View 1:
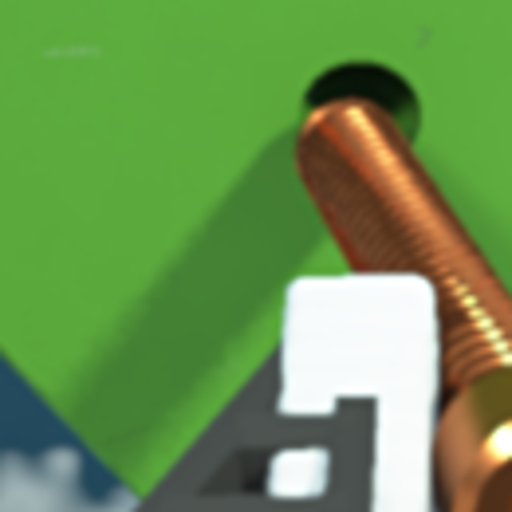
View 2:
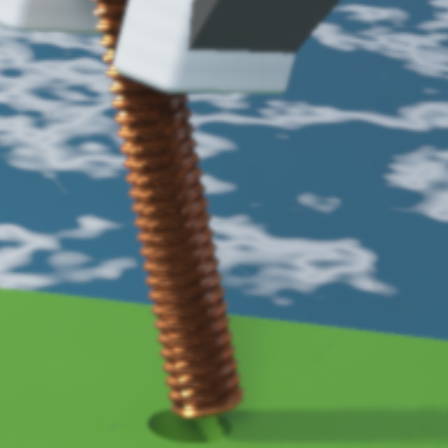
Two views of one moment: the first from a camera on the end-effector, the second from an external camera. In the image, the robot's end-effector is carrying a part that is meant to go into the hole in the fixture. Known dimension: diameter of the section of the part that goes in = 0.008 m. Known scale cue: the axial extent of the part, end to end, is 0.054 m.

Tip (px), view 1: (346, 149)
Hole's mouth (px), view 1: (360, 116)
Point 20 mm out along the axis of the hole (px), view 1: (362, 257)
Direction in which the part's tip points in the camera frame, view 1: [-0.27, -0.47, 0.84]
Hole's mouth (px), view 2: (189, 425)
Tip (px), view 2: (207, 405)
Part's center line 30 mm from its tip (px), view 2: (156, 130)
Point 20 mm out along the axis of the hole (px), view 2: (201, 247)
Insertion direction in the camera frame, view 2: [-0.01, 0.93, 0.37]
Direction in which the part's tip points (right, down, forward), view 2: [0.21, 0.94, 0.27]
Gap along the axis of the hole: 2 mm
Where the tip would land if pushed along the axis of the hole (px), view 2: (206, 425)
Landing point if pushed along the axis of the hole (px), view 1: (346, 134)
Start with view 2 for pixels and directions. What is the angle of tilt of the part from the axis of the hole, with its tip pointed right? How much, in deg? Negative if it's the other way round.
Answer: 13.6
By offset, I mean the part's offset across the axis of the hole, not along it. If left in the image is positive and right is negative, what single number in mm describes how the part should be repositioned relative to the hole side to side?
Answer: +2 mm
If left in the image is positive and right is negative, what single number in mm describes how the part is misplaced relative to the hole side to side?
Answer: -2 mm
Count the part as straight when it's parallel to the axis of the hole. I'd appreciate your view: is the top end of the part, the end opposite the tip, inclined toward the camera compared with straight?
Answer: No
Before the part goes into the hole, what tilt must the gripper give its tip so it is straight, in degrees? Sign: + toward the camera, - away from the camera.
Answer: -3.9°
